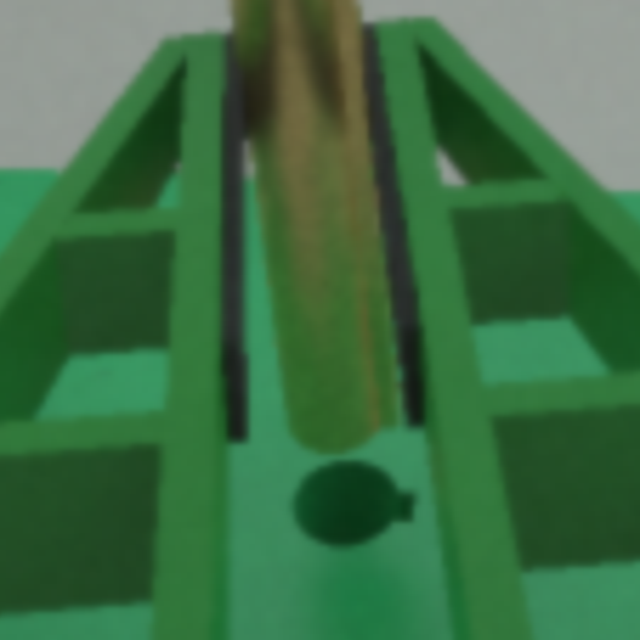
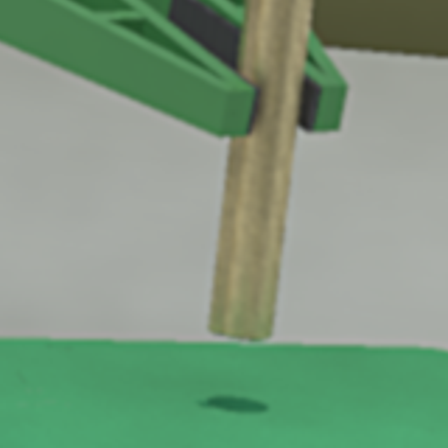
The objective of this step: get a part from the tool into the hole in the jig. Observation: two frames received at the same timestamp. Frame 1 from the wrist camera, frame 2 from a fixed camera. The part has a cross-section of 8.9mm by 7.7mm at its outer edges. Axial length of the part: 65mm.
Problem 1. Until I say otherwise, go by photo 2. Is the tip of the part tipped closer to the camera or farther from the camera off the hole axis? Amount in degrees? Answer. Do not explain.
0 degrees
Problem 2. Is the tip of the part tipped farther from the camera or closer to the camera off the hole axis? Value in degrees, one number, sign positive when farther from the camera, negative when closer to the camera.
0
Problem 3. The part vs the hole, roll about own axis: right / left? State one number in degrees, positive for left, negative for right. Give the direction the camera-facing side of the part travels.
0
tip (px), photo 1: [335, 419]
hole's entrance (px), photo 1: [345, 502]
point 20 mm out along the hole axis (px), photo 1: [324, 322]
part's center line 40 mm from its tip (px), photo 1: [286, 11]
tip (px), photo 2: [244, 334]
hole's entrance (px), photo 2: [237, 404]
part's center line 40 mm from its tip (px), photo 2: [278, 46]
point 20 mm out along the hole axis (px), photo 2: [253, 262]
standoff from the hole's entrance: 9.8 mm
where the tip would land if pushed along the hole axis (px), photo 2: [236, 404]
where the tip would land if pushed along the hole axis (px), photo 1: [345, 504]
